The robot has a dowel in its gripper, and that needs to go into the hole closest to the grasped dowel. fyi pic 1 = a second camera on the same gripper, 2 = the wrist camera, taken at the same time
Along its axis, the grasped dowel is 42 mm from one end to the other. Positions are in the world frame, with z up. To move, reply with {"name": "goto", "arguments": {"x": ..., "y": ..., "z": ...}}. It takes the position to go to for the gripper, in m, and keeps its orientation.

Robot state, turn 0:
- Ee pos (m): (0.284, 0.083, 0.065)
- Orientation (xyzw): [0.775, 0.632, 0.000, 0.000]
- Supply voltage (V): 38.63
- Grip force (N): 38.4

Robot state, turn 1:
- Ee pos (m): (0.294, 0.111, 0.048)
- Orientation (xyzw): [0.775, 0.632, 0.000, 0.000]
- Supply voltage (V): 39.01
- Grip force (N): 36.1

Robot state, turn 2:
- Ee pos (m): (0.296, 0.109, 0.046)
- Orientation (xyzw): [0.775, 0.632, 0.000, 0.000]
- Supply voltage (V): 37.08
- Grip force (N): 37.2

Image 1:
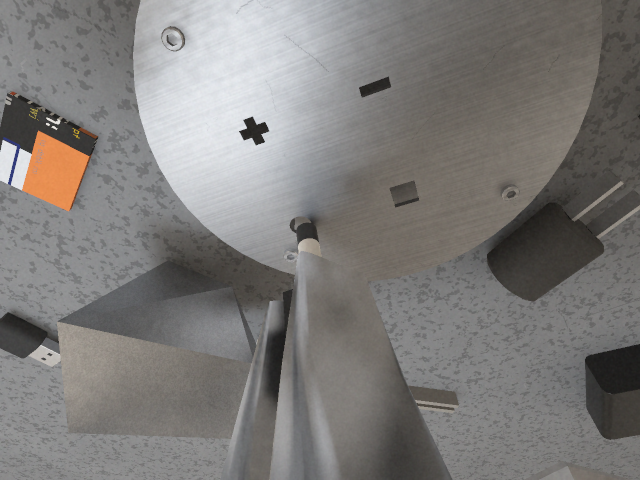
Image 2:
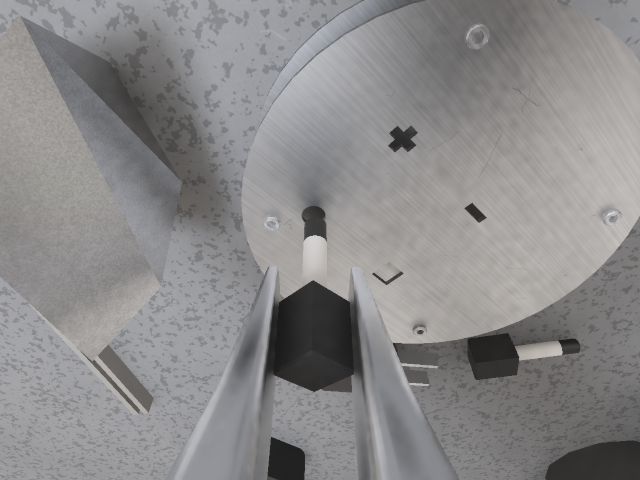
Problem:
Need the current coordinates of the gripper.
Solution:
(0.296, 0.109, 0.046)

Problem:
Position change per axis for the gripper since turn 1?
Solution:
(0.002, -0.002, -0.002)

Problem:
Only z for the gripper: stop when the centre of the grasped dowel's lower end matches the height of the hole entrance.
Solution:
{"name": "goto", "arguments": {"x": 0.296, "y": 0.109, "z": 0.045}}
